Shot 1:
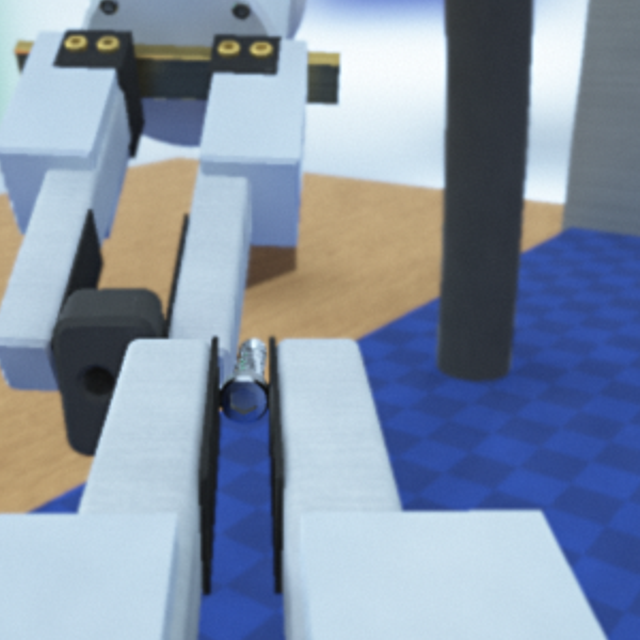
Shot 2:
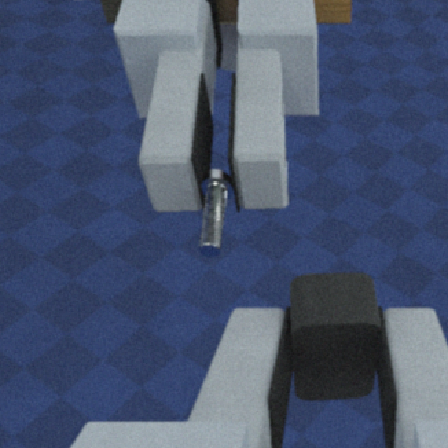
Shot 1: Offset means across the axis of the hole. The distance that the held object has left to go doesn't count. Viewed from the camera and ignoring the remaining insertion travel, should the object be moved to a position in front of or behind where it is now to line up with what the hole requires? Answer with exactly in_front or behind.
behind

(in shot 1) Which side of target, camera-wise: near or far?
Near.

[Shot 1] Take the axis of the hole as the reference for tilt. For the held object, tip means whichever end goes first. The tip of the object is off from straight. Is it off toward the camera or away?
away

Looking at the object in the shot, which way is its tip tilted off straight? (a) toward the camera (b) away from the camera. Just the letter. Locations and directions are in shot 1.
b

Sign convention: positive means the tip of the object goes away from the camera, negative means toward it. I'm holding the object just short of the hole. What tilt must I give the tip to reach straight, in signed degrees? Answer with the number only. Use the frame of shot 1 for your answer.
-5

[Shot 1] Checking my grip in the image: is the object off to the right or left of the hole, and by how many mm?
Right, 26.4 mm

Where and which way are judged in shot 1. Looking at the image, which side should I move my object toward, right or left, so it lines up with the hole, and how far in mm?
Left, 26.4 mm

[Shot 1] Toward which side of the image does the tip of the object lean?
Right

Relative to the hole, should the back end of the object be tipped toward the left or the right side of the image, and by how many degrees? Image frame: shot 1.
Toward the right side, 5 degrees
